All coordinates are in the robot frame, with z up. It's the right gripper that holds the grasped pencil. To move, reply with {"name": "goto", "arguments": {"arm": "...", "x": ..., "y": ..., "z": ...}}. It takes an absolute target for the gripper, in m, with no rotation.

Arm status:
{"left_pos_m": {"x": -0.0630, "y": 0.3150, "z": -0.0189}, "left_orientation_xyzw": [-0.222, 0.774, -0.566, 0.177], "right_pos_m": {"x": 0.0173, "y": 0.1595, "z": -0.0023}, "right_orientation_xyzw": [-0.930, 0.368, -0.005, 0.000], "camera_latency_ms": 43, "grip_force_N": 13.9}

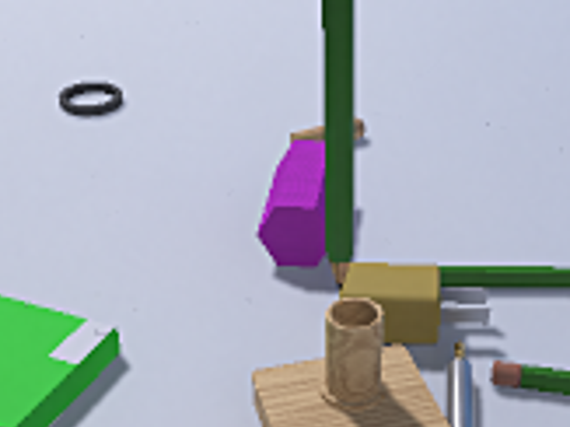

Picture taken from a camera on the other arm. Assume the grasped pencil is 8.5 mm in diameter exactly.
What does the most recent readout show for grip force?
13.9 N
